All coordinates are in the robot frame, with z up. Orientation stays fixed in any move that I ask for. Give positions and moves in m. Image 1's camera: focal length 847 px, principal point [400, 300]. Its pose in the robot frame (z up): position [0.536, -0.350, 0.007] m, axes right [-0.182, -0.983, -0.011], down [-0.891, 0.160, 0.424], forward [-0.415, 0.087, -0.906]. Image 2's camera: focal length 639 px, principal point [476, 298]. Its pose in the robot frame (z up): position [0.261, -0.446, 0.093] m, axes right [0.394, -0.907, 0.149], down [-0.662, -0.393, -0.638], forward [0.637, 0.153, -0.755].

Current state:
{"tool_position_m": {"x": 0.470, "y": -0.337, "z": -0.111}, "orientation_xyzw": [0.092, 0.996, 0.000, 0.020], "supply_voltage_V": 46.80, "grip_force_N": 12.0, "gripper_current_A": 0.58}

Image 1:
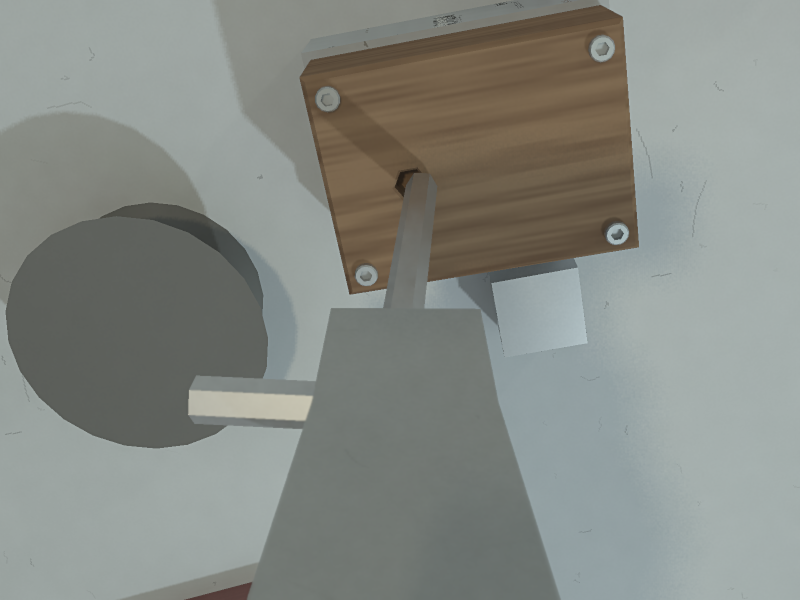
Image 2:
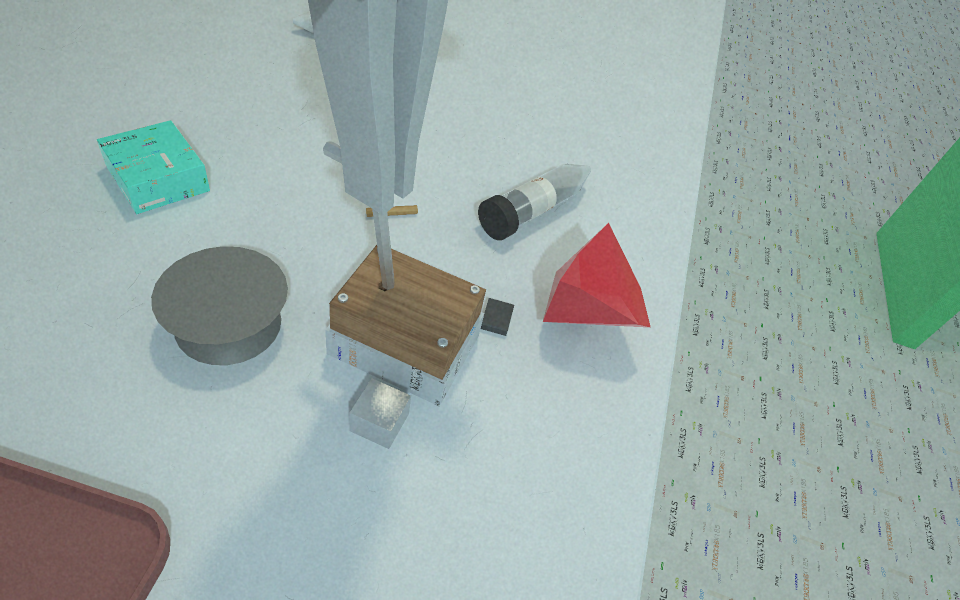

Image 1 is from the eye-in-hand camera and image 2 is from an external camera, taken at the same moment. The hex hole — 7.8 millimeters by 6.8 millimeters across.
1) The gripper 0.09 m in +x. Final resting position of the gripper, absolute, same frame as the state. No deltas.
{"x": 0.560, "y": -0.337, "z": -0.111}
